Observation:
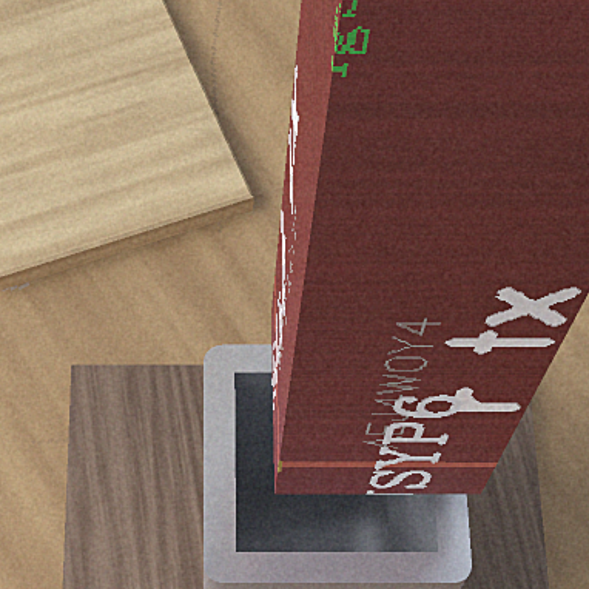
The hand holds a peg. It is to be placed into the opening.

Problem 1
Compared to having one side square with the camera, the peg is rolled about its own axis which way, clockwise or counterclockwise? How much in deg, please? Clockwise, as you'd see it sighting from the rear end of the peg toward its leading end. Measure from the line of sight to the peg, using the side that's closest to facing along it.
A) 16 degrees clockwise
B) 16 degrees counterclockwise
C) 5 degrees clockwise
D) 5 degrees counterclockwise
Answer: B
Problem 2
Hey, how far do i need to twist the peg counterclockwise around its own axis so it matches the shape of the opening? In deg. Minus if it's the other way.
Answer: 0
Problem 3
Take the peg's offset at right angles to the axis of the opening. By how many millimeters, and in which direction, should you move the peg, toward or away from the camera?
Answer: 4.9 mm toward the camera
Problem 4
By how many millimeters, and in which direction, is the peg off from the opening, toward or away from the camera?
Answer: 4.9 mm away from the camera
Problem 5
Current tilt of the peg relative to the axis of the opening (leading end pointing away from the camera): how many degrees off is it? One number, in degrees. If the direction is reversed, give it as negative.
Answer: 0
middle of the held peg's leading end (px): (373, 402)
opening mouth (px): (333, 459)
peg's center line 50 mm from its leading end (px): (441, 155)
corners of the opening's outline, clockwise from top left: (234, 372), (426, 372), (438, 552), (236, 552)
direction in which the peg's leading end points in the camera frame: [0.00, 0.32, 0.95]
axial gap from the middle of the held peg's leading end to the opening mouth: 9.8 mm
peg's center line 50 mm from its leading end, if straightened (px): (441, 155)
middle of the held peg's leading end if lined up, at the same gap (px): (341, 428)
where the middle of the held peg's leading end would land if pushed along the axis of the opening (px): (364, 434)
